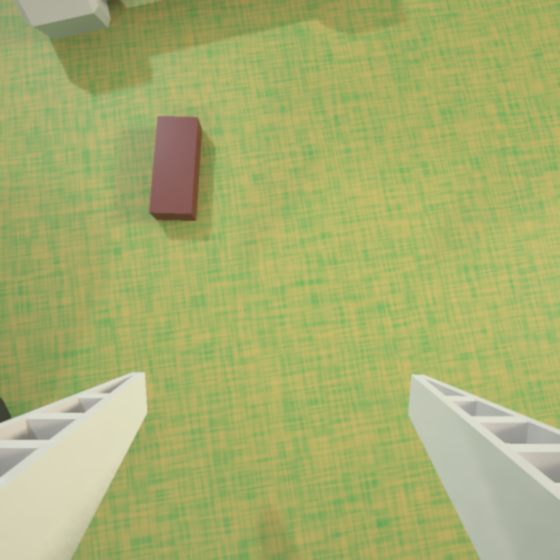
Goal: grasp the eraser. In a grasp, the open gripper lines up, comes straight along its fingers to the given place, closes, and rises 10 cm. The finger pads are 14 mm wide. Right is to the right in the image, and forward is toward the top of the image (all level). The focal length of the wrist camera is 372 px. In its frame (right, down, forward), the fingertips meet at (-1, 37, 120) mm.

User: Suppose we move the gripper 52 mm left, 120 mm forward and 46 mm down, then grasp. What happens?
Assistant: It's held firmly, and lifts cleanly.

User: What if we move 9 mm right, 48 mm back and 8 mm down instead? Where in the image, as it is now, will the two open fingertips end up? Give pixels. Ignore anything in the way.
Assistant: (173, 544) and (437, 546)

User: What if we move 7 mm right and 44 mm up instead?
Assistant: (105, 421) and (522, 425)
